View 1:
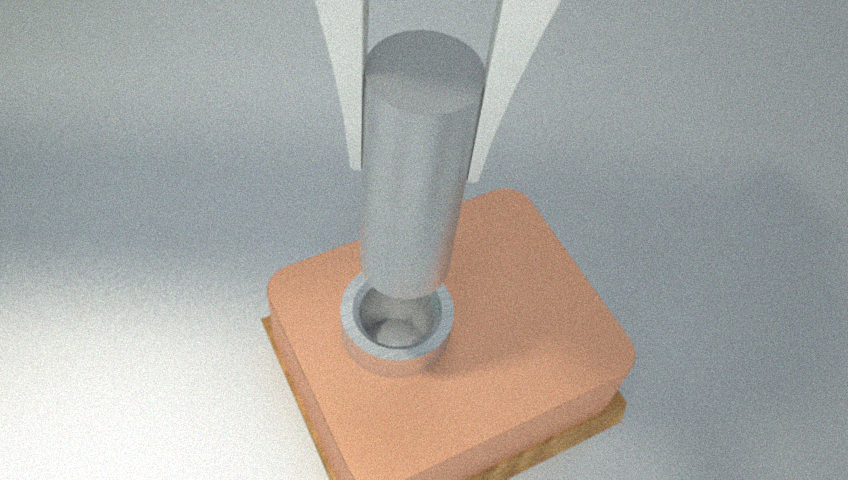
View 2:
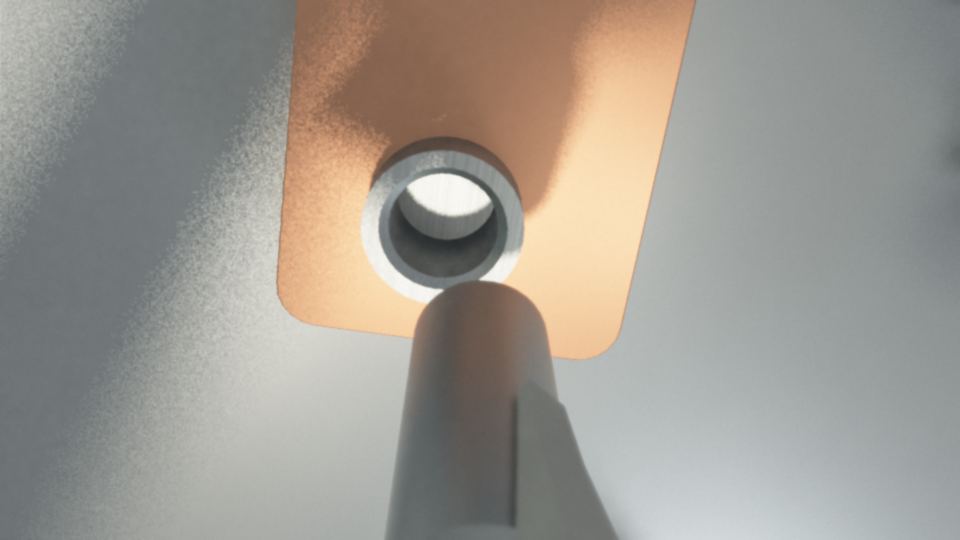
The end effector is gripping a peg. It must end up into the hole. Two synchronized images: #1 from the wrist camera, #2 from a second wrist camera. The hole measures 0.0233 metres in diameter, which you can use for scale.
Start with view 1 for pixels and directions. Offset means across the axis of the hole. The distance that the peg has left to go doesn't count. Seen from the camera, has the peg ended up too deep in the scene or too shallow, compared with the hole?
Too shallow

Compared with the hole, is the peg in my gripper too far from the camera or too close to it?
It's too close to the camera.

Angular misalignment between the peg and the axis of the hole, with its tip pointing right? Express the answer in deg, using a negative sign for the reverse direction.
0.0
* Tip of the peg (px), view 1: (405, 260)
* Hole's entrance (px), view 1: (397, 309)
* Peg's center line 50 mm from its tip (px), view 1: (419, 124)
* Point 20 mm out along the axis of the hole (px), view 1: (401, 273)
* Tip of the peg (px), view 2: (480, 342)
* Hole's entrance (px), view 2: (443, 230)
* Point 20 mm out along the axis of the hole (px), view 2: (439, 265)
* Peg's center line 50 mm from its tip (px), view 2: (482, 526)
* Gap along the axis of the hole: 0.0415 m
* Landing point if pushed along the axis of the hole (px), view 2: (479, 255)
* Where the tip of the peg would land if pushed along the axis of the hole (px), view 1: (396, 337)

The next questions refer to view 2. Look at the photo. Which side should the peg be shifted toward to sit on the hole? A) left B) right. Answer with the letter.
A
